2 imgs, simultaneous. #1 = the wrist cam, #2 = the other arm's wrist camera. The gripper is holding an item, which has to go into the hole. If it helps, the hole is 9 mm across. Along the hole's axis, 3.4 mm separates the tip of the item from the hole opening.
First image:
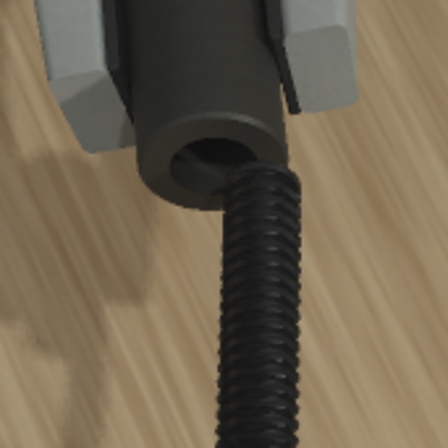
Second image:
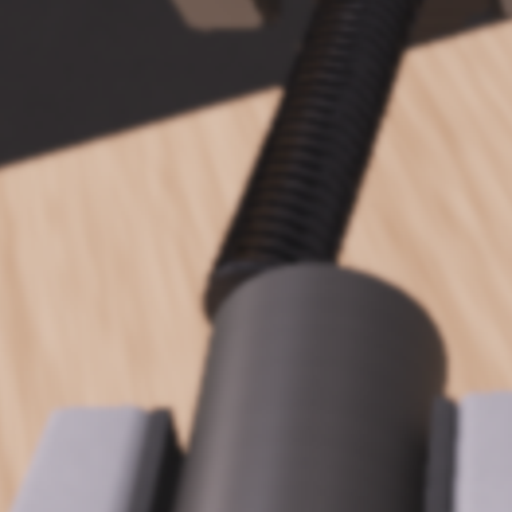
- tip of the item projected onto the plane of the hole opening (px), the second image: x=251, y=350
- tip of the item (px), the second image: x=257, y=315
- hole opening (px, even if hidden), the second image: x=329, y=357
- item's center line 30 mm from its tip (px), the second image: x=349, y=63
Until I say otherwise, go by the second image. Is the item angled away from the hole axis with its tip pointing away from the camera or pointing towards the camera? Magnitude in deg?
away, 2°
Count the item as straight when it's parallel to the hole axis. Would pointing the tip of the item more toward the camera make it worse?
No
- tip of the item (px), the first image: x=262, y=183
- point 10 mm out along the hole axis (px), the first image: x=222, y=253
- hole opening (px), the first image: x=214, y=167
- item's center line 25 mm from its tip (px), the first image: x=257, y=414
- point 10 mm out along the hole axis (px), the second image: x=342, y=260
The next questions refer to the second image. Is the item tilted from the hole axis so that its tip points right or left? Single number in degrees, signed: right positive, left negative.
-7
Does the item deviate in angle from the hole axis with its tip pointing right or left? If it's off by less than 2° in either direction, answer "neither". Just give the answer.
left
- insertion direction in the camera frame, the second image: [-0.05, 0.76, -0.65]
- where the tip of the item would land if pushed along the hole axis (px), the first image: x=259, y=153
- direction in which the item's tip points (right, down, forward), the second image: [-0.17, 0.75, -0.64]
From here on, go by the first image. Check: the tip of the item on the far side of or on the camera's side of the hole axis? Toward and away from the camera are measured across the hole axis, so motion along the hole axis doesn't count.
camera's side
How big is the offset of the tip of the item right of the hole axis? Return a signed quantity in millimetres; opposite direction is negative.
4.7
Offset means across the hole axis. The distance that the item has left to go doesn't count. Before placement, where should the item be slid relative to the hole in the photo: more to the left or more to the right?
It should be slid more to the left.
